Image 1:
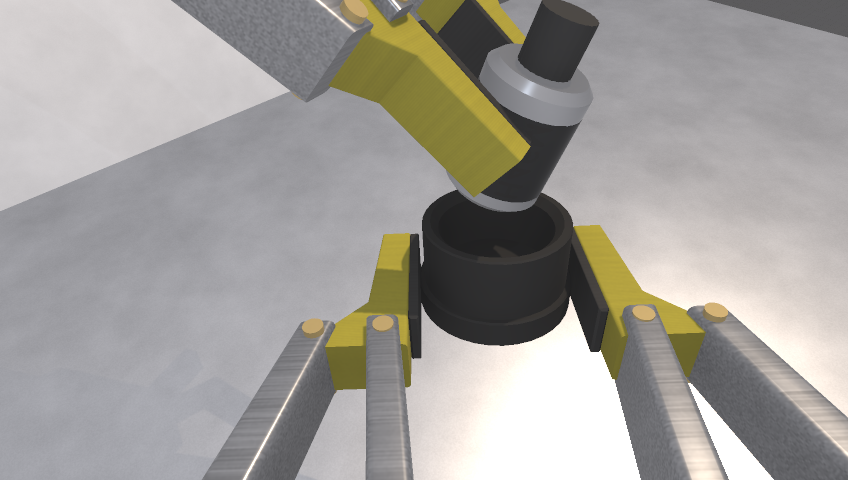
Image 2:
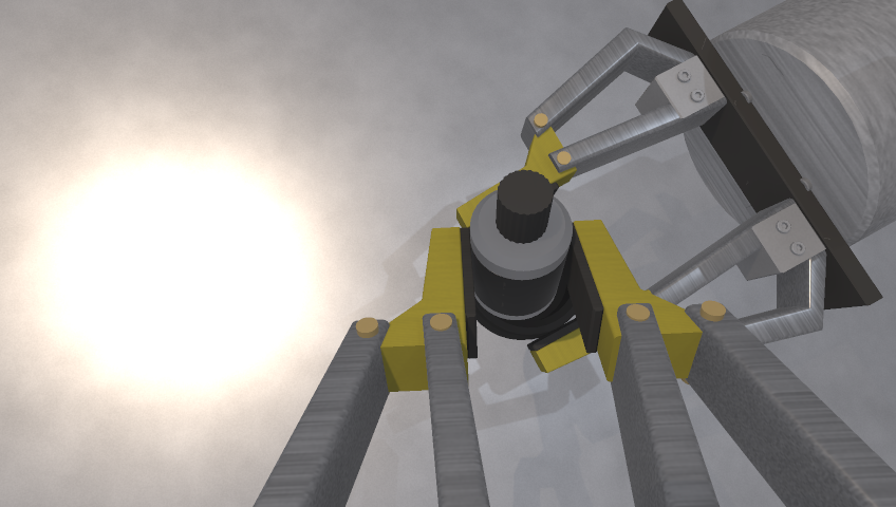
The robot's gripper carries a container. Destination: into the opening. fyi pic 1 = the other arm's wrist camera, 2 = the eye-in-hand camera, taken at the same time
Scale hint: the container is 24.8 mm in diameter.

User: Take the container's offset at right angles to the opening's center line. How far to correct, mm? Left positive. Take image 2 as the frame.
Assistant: -5.1 mm
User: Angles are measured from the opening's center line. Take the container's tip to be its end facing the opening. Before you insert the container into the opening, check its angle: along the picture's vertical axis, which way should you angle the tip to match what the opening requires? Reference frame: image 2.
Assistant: Up
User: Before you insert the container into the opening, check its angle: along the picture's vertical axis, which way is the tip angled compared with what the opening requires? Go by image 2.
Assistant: Down
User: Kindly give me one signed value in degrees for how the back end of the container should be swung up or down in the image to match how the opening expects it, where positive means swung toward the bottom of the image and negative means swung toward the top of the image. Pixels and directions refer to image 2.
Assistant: +21°
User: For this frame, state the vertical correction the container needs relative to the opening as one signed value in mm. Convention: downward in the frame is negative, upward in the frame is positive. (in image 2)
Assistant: +4.2 mm
